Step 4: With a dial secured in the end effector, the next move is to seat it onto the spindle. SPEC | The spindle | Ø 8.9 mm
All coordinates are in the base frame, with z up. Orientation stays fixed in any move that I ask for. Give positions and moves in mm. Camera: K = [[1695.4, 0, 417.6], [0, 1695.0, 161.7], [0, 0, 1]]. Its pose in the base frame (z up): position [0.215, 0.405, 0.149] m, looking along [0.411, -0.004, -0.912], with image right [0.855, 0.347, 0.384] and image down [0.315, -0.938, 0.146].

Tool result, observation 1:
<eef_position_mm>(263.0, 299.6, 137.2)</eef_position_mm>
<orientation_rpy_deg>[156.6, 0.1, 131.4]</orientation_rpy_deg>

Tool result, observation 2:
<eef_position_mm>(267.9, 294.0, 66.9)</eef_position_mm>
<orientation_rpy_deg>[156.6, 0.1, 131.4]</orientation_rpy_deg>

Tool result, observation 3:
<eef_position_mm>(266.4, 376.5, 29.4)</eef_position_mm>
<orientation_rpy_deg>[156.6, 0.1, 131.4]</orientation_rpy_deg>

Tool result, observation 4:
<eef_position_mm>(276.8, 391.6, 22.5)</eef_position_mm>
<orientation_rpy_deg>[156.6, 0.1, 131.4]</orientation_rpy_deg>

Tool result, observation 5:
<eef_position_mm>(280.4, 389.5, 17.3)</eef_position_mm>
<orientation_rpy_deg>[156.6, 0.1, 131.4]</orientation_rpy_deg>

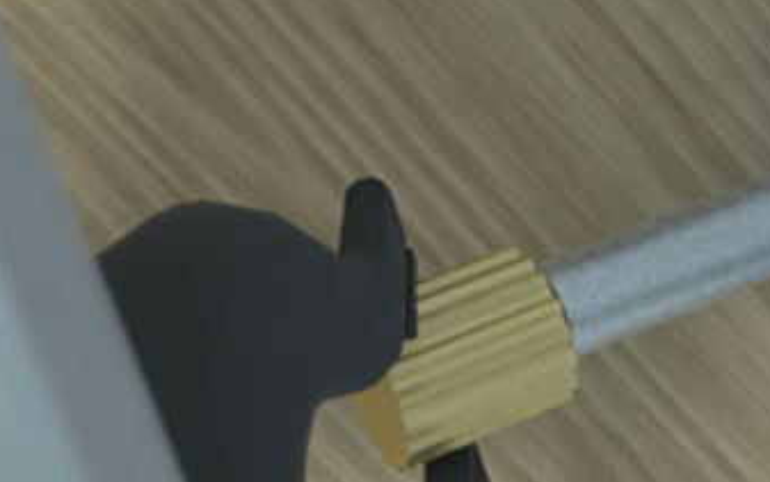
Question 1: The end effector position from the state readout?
(280.4, 389.5, 17.3)

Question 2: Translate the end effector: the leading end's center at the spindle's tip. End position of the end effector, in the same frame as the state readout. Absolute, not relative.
(283.3, 390.4, 13.8)

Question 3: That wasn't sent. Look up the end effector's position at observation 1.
(263.0, 299.6, 137.2)

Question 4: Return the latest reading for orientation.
[156.6, 0.1, 131.4]
